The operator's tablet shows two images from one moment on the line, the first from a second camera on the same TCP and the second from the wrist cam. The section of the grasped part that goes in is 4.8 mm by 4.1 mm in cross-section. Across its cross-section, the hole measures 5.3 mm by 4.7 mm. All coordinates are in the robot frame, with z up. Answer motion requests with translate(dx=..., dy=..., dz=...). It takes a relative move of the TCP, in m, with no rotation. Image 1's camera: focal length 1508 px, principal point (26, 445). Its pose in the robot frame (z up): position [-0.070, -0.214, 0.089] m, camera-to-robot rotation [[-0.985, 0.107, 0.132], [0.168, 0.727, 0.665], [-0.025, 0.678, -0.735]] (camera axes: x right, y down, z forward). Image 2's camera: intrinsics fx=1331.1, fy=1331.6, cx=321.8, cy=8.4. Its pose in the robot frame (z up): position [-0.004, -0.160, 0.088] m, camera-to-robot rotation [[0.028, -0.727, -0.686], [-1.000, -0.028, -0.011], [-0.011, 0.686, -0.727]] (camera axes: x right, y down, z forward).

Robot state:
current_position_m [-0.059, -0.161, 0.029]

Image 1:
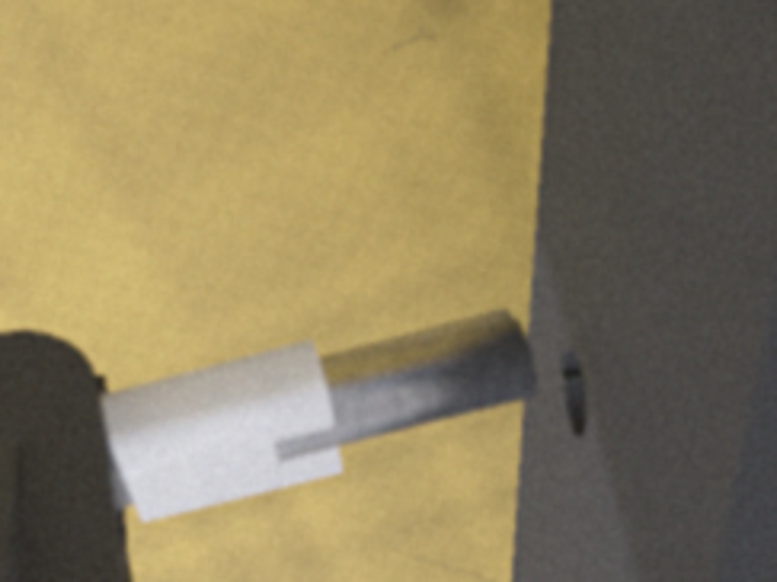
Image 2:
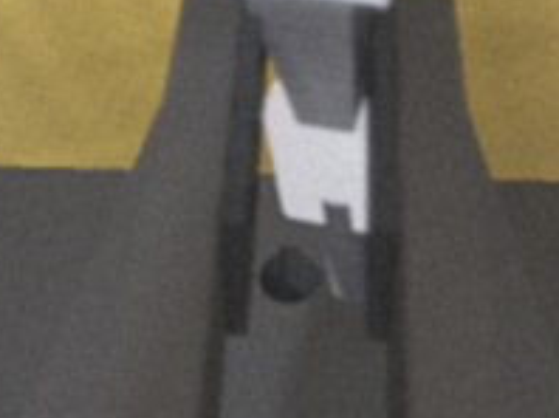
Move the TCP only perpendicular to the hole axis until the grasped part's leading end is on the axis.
translate(dx=0.000, dy=0.005, dz=-0.002)
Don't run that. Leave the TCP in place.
translate(dx=0.000, dy=0.000, dz=0.000)
